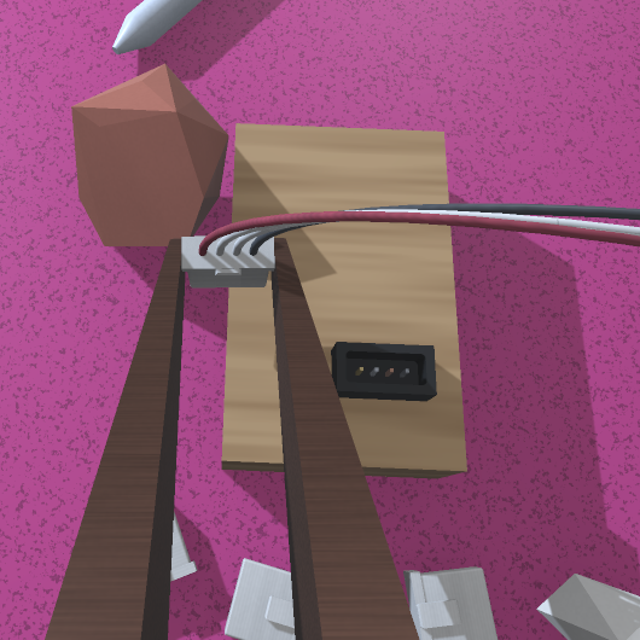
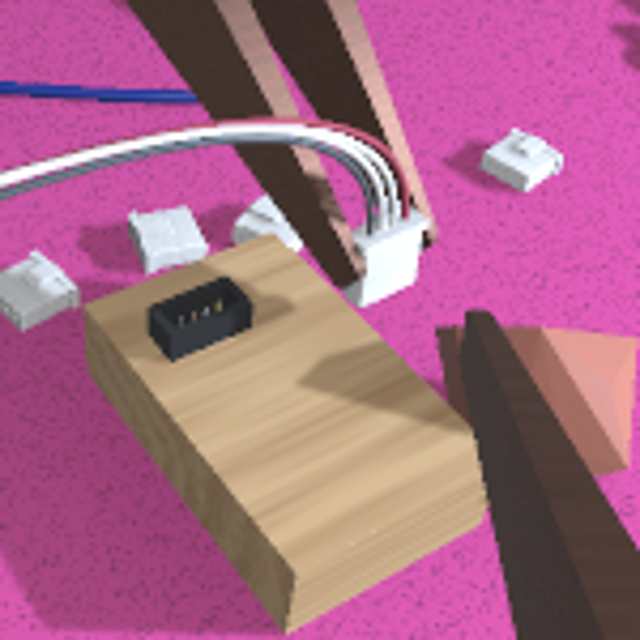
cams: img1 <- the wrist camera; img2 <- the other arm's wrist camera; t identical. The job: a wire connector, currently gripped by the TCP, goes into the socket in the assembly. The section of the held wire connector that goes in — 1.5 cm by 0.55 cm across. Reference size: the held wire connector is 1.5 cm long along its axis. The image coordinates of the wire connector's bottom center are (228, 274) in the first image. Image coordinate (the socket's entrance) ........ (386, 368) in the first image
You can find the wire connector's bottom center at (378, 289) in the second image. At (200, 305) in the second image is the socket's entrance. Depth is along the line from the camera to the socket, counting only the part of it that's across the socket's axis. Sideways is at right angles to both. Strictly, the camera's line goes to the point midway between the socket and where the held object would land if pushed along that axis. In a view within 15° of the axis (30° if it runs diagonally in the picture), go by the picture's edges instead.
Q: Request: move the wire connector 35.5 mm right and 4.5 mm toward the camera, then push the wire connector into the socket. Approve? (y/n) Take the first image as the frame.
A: No. Tilt the wire connector's top 5° away from the camera, pivoting on its bottom. Turn it 3° clockwise, as seen from its top. Then make that move, and push it straight in.
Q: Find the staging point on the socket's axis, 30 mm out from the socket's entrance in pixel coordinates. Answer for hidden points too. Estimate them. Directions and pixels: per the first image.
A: (428, 325)
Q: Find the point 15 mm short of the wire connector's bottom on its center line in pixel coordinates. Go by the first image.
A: (227, 252)
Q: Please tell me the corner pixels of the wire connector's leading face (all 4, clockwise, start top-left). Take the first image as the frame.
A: (190, 261), (265, 260), (266, 287), (190, 288)
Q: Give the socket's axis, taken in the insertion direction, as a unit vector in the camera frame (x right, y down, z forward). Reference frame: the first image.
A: [-0.01, 0.33, 0.94]
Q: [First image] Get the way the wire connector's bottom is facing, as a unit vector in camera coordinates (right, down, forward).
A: [0.01, 0.25, 0.97]
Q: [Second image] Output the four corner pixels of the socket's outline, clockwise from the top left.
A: (158, 309), (224, 282), (241, 301), (174, 328)
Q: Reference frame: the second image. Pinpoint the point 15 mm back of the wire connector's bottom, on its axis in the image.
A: (387, 227)
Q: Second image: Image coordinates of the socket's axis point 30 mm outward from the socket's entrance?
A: (206, 184)
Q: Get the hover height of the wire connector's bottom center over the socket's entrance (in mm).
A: 3.3 mm
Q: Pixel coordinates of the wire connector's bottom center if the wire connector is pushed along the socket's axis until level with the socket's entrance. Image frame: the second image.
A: (376, 301)
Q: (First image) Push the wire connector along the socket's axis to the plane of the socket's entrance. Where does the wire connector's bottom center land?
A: (228, 280)
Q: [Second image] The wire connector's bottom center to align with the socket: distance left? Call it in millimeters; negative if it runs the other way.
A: 34.9
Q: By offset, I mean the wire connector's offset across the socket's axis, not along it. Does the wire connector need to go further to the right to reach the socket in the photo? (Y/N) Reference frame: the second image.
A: N
